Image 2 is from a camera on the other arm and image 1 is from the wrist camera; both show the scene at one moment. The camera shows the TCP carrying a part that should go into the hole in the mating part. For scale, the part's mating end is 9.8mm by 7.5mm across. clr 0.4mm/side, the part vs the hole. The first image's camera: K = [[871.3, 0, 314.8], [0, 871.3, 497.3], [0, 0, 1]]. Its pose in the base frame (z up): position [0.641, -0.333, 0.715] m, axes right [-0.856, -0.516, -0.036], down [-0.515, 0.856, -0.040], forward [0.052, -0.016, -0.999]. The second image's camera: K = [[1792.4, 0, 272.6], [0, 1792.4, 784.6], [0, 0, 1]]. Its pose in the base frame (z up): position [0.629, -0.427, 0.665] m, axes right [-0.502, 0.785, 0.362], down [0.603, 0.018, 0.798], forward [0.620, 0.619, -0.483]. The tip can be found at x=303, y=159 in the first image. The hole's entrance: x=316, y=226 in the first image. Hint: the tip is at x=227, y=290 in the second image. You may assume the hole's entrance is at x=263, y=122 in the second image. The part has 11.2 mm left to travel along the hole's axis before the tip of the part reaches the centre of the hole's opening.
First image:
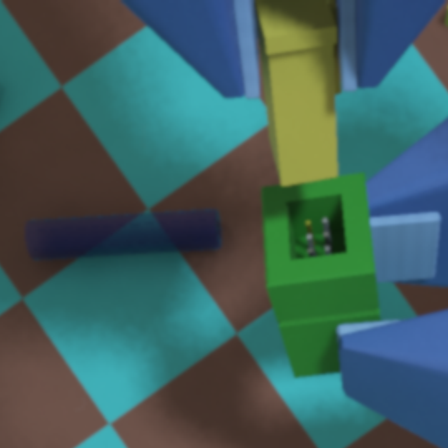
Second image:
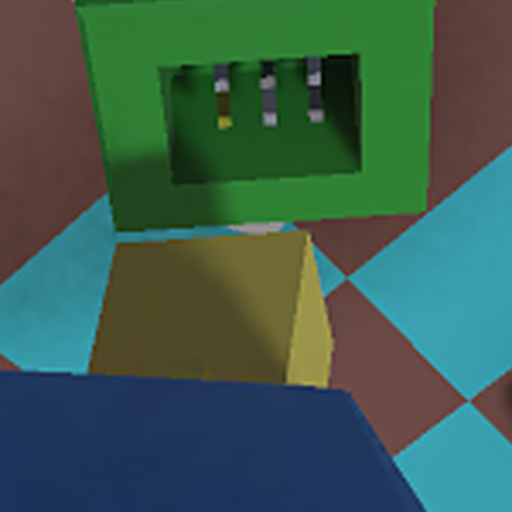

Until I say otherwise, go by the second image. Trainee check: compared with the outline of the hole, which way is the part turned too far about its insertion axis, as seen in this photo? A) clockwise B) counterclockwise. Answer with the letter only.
B
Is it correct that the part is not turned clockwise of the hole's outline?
Yes
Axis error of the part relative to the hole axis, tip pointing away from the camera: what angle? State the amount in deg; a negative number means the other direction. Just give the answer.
5
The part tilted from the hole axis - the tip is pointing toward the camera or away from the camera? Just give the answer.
Away
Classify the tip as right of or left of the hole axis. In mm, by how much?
Left, 2.3 mm
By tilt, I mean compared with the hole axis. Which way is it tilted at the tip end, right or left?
right
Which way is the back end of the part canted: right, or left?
It's canted left.
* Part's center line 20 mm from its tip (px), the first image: x=292, y=13
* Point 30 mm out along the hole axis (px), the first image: x=282, y=56
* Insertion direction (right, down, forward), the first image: [0.13, 0.36, 0.93]
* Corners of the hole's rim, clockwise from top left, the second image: x=157, y=67, x=360, y=53, x=361, y=172, x=173, y=185
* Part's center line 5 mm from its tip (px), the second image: x=214, y=361
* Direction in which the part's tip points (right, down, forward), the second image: [0.11, -0.85, 0.51]
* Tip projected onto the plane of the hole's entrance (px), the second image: x=221, y=127
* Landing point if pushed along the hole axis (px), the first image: x=313, y=214
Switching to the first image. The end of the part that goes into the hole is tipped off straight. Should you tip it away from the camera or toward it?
away
